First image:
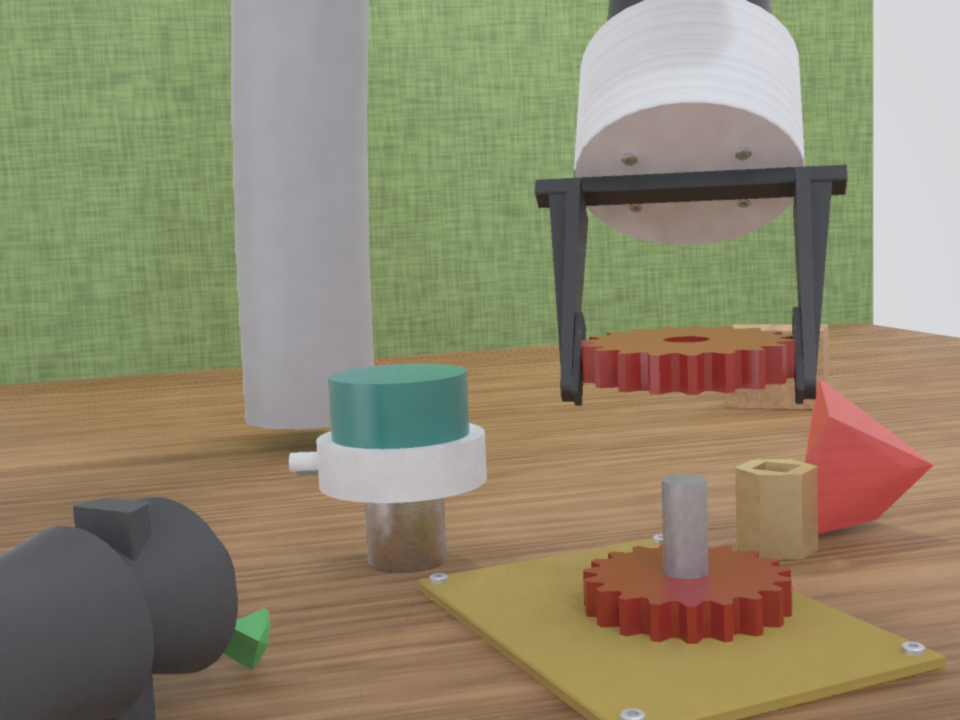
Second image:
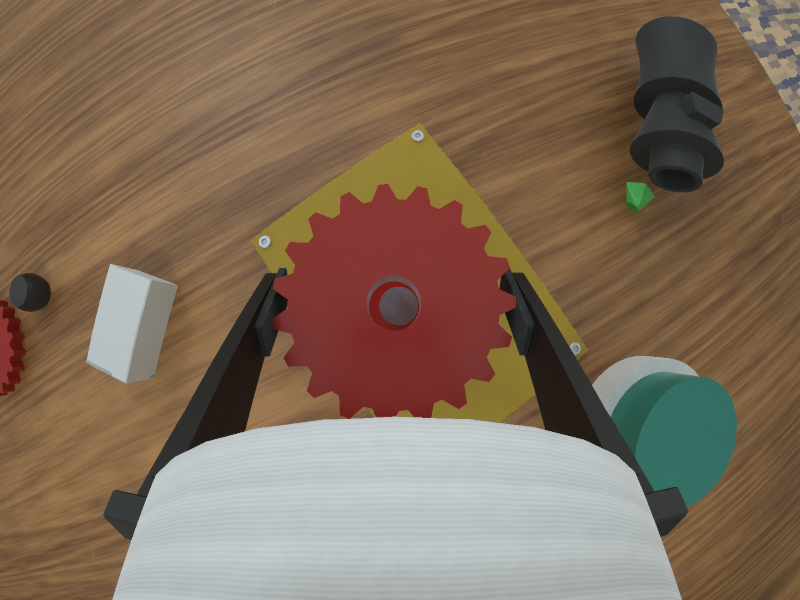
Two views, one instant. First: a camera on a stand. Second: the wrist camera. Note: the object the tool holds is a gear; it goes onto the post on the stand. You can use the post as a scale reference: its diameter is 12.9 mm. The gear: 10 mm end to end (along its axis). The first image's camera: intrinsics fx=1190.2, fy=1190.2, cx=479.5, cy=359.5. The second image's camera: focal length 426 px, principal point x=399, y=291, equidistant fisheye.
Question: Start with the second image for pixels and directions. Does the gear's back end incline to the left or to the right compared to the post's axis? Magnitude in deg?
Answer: left, 0.2 degrees
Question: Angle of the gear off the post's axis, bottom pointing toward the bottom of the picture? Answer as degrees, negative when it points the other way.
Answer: +1.4
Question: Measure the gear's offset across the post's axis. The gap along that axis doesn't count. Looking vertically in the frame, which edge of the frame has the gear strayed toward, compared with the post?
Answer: The bottom edge
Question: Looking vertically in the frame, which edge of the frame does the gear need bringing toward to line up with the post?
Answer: The top edge
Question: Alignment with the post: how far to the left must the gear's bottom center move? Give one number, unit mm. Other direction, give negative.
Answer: -1.5
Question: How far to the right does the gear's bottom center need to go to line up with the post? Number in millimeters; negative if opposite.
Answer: +1.5
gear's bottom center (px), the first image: x=687, y=375
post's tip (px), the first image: x=683, y=479
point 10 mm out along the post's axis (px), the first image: x=683, y=445
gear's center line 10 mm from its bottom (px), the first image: x=686, y=341
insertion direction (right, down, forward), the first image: [0.04, 0.99, 0.13]
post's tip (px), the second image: x=398, y=305
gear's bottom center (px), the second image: x=394, y=306
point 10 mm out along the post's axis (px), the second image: x=398, y=304
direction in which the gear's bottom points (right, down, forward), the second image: [-0.01, 0.10, 0.99]
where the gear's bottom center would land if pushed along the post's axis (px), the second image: x=394, y=310
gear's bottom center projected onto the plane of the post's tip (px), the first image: x=689, y=478
